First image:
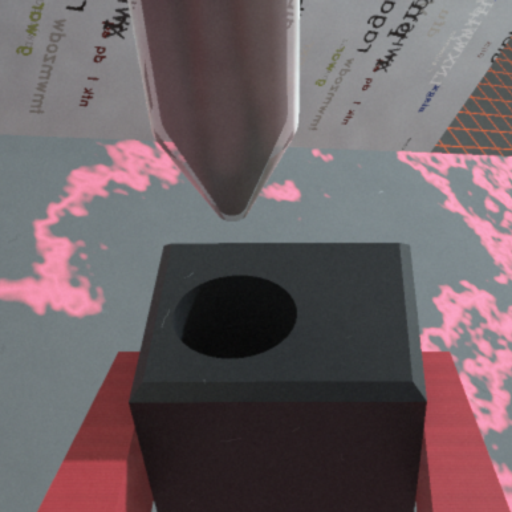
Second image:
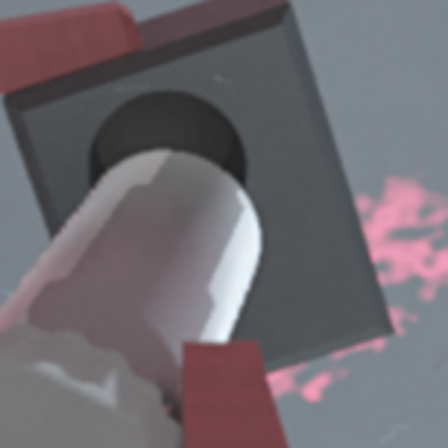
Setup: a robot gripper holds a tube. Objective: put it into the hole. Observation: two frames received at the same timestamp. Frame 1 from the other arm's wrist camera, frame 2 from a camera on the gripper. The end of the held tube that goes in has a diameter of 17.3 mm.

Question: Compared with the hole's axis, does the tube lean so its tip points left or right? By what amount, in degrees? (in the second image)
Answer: 10 degrees right

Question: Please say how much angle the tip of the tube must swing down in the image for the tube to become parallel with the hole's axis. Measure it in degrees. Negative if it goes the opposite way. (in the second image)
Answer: 6

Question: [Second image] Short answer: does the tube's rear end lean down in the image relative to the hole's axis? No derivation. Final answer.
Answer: yes

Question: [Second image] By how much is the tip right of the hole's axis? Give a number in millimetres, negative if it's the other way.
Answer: 2
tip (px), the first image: [232, 209]
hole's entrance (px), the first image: [235, 314]
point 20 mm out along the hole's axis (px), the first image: [222, 198]
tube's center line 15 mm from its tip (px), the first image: [225, 120]
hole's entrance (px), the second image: [167, 170]
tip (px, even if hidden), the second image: [193, 195]
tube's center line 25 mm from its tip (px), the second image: [151, 269]
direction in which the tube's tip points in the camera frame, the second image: [0.19, -0.31, 0.93]
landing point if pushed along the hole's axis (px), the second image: [189, 170]
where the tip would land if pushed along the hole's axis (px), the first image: [242, 304]

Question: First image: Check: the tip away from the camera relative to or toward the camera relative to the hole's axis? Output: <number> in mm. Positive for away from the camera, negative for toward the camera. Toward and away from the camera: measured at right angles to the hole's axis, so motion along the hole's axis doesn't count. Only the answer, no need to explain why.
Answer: 2

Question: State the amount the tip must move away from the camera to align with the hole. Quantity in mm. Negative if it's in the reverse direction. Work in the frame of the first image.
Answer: -2
